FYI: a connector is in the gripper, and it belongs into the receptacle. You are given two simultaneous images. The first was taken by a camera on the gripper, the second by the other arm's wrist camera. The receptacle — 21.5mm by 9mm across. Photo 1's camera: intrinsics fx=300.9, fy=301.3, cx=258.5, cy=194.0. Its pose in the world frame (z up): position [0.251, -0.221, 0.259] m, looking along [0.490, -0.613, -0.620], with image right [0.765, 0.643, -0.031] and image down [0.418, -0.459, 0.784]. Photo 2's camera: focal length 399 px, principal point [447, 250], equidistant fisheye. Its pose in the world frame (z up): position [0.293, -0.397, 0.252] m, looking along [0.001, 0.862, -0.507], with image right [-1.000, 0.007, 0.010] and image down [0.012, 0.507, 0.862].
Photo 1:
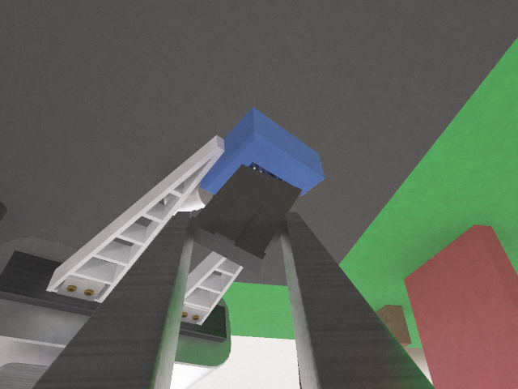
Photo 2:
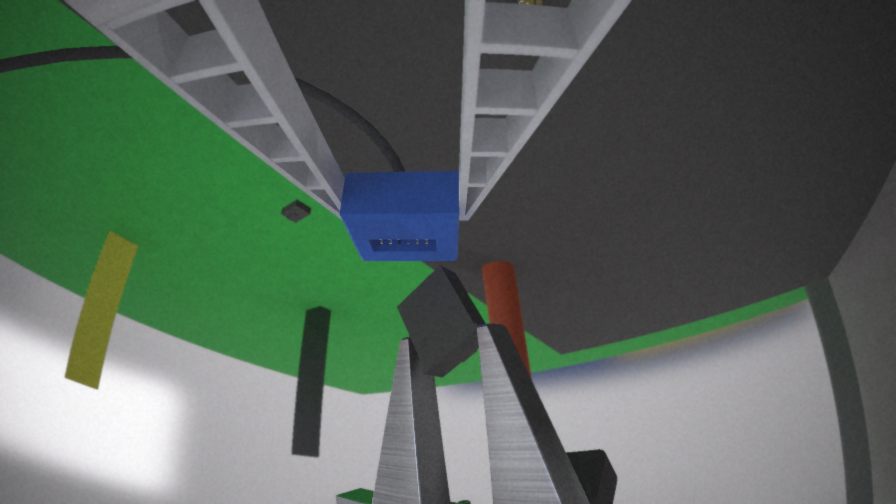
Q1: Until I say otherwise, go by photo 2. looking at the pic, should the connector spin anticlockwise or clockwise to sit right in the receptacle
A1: clockwise

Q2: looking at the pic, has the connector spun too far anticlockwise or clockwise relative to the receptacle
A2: anticlockwise

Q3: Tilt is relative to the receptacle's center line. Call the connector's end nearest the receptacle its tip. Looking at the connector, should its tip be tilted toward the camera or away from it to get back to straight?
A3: toward

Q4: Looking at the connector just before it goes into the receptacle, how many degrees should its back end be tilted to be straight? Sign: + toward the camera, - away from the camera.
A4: -23°

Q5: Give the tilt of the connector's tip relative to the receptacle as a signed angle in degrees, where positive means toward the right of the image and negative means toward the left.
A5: -21°

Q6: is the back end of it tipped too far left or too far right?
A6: right

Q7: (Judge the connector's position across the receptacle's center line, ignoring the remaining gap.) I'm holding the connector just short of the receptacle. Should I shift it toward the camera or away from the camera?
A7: I should shift it toward the camera.

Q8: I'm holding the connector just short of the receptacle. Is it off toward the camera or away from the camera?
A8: It's off away from the camera.

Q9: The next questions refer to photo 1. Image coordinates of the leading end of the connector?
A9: [270, 185]

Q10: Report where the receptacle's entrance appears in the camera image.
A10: [267, 182]

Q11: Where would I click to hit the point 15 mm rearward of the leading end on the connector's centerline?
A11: [247, 217]

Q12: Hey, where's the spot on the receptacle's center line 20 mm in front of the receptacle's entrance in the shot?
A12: [271, 225]

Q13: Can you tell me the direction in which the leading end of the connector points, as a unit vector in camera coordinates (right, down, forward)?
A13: [0.48, -0.64, 0.60]

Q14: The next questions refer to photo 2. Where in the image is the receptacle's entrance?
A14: [403, 245]

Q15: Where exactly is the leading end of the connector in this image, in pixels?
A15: [425, 289]

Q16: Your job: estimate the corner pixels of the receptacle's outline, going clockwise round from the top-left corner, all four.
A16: [368, 239], [435, 239], [436, 251], [373, 251]

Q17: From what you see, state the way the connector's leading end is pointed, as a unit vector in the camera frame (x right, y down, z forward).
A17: [-0.39, -0.64, 0.65]

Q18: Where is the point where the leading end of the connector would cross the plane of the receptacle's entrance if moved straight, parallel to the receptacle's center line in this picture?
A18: [426, 256]

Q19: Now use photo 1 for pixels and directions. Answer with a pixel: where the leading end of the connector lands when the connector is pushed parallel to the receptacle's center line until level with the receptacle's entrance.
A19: [268, 160]
